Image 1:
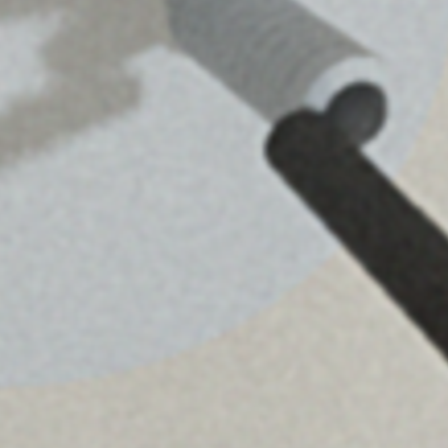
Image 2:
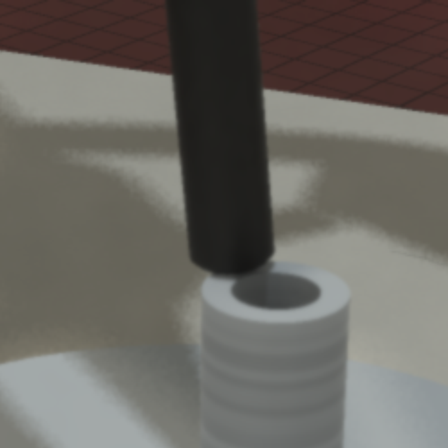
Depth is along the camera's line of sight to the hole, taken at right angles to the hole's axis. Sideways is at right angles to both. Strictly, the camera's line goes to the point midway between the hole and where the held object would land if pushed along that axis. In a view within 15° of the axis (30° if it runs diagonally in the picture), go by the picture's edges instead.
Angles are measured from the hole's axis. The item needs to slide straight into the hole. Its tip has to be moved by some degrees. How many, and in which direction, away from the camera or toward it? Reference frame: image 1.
3.2 degrees, away from the camera.
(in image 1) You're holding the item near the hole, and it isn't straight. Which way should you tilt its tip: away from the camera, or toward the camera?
away
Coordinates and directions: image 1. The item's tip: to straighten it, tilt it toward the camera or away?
Away, by 3.2°.
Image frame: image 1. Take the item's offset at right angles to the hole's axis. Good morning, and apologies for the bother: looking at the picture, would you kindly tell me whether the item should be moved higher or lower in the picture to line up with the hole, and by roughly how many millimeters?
Higher, by 7.0 mm
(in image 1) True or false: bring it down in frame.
False
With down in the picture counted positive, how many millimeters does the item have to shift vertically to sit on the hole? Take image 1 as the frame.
-7.0 mm
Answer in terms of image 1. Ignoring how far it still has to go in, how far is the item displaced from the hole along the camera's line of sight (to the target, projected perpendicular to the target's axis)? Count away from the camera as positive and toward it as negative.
-5.1 mm
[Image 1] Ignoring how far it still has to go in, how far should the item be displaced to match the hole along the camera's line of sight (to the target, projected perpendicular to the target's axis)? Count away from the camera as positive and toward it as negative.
+5.1 mm
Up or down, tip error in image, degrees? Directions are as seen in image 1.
Up 4.3°
